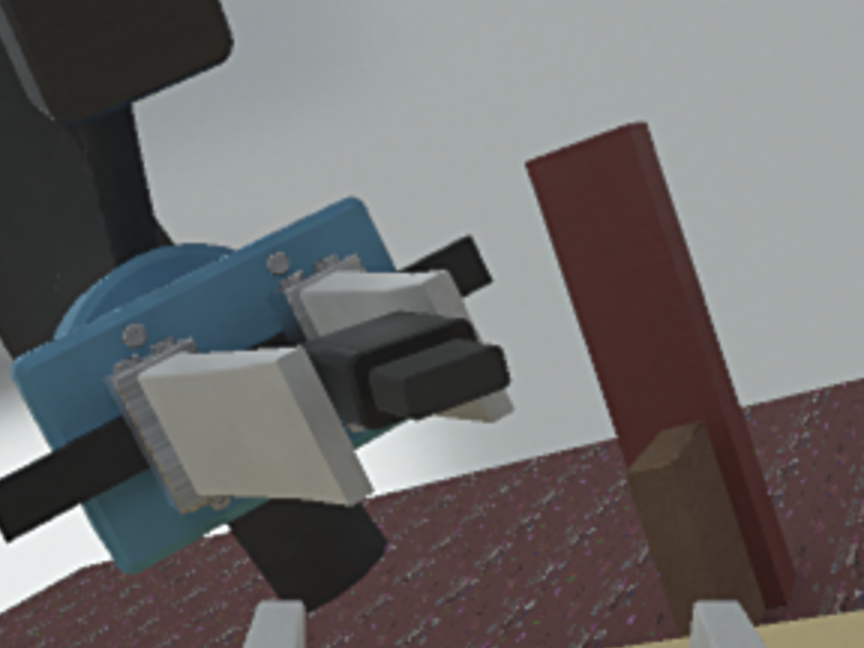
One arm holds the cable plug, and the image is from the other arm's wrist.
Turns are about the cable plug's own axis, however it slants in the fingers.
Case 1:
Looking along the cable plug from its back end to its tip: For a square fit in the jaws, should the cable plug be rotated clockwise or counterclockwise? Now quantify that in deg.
Clockwise, 9 degrees
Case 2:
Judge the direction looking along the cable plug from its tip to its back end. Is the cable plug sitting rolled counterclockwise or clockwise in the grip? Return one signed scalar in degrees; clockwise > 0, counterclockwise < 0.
9
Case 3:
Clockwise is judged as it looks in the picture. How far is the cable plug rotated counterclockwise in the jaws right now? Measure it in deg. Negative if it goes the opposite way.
-9
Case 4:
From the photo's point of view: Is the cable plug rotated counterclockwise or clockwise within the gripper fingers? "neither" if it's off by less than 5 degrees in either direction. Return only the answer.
Clockwise
